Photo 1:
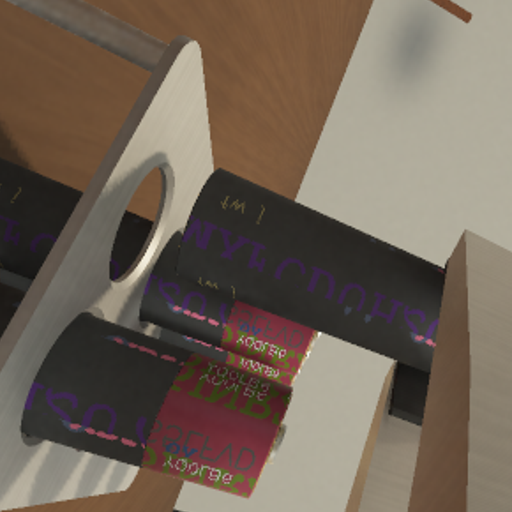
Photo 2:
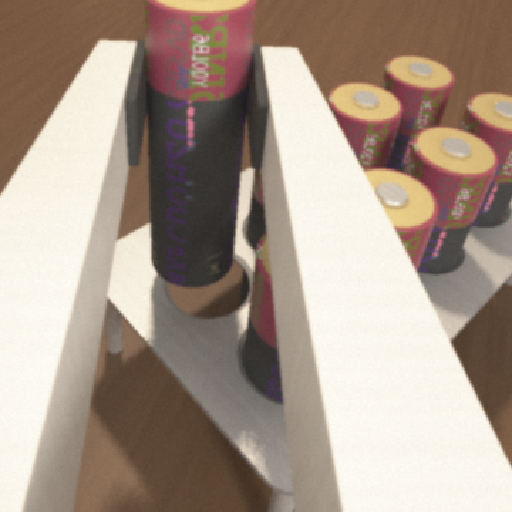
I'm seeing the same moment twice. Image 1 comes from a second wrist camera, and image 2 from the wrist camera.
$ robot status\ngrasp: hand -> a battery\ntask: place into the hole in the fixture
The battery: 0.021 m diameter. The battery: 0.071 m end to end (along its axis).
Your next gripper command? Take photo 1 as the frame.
Shift the battery 5 mm down in the image and 1 mm away from the camera. Then slide it straight in.
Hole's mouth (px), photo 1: x=144, y=227
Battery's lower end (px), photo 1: x=198, y=223
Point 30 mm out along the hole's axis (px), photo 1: x=310, y=296
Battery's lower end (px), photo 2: x=192, y=256
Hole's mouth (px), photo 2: x=209, y=281
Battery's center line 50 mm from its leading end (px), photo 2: x=197, y=85
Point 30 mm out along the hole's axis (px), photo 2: x=214, y=195
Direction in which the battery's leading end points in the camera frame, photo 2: [-0.06, 0.83, 0.56]
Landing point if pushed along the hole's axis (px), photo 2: x=191, y=277
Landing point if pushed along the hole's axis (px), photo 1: x=151, y=202
